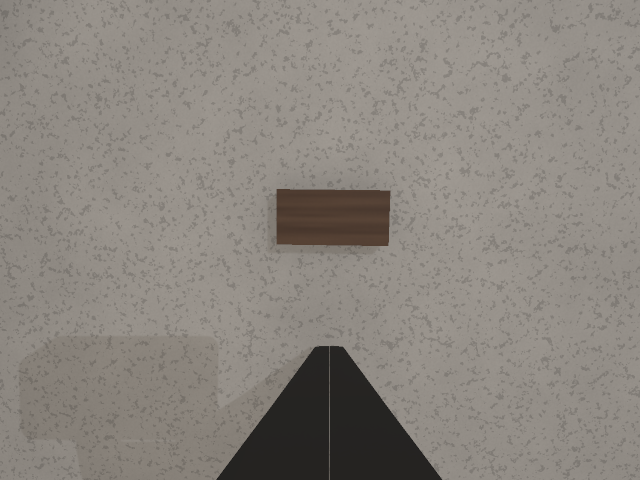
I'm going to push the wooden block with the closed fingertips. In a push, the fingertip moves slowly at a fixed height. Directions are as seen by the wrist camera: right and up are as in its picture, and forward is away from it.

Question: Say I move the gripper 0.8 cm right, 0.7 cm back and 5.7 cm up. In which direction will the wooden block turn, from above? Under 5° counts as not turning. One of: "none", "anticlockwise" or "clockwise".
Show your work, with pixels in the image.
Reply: The push goes from [329, 349] to [350, 203].
In the image, it goes mostly up.
The center of mass is at [332, 216].
The push's line passes right of the center of mass.
Pushing up, right of the center of mass, turns it counterclockwise.
Answer: anticlockwise
